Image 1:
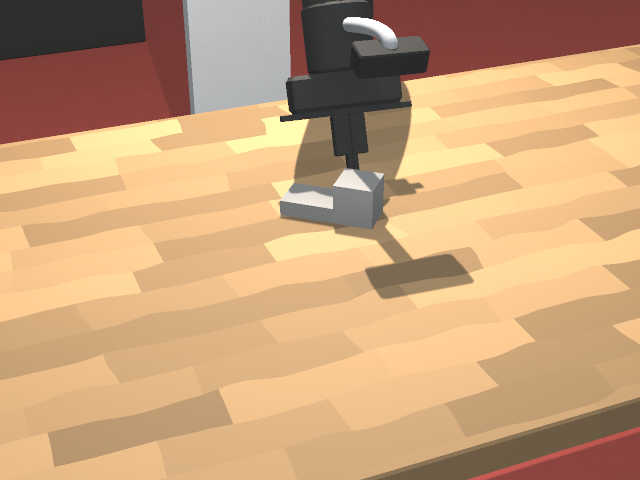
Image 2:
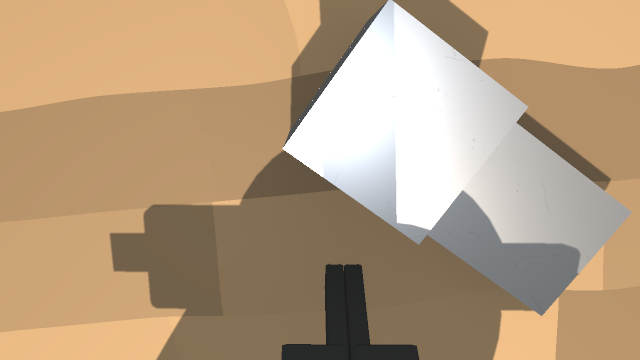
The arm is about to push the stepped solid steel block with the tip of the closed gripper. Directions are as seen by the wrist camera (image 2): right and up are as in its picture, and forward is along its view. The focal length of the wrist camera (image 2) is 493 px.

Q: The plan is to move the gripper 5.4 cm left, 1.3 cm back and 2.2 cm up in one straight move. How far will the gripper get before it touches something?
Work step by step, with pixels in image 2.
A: Path of the gripper's tip: (342, 273) to (146, 201)
Height above the table: 1.4 cm to 2.1 cm
Nothing is in the way.
Answer: All the way

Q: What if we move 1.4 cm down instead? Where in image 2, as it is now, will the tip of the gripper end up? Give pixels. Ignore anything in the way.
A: (344, 322)
